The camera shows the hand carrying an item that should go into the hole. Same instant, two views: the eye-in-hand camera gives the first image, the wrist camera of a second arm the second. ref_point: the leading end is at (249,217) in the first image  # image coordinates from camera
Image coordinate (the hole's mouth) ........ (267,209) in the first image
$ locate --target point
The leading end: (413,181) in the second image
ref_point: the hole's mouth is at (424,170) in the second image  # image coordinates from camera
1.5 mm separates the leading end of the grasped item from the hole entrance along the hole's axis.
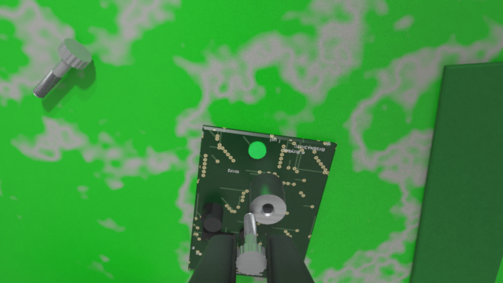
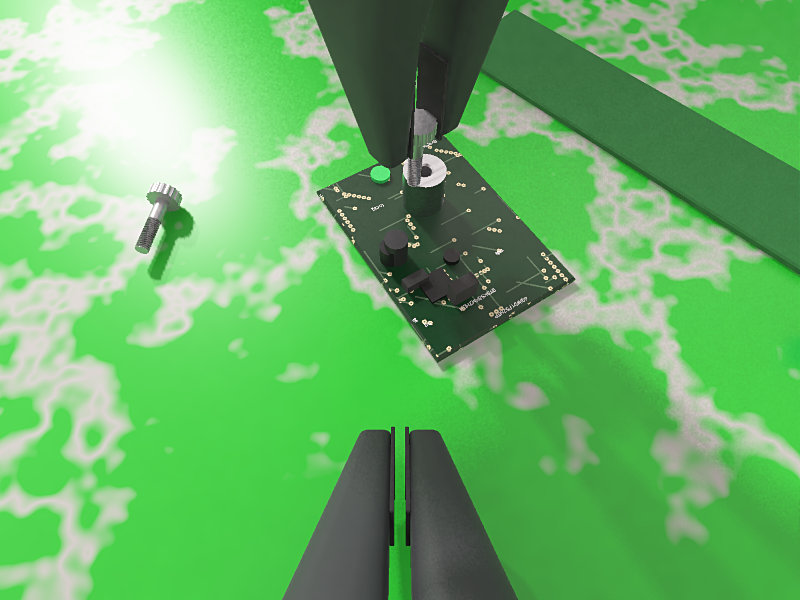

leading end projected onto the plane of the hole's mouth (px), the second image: (413,185)
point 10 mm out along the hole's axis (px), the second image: (426,144)
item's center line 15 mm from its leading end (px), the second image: (416,141)
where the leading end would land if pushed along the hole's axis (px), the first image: (249,214)
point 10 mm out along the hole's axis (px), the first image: (269,228)

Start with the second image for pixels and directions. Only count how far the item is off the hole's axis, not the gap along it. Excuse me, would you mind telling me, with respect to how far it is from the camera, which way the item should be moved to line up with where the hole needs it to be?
Farther from the camera

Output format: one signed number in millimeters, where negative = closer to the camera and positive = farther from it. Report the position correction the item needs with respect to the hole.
6

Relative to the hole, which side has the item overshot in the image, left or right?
Left

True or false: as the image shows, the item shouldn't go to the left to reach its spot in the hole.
True
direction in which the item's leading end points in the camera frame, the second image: [-0.03, 0.50, 0.86]
